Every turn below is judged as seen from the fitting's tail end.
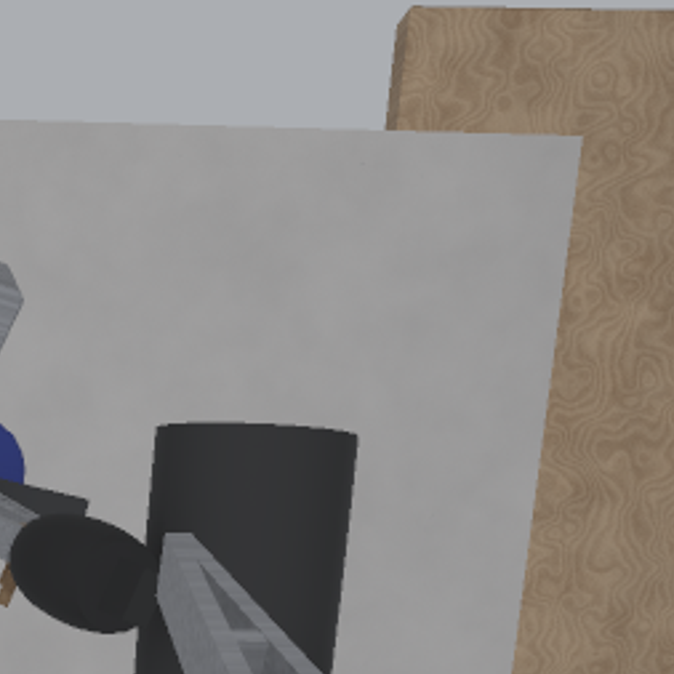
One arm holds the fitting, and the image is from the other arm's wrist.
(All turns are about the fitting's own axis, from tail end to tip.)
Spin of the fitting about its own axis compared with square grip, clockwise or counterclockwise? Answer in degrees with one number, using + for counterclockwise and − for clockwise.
9.9

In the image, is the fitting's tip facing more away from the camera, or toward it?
toward
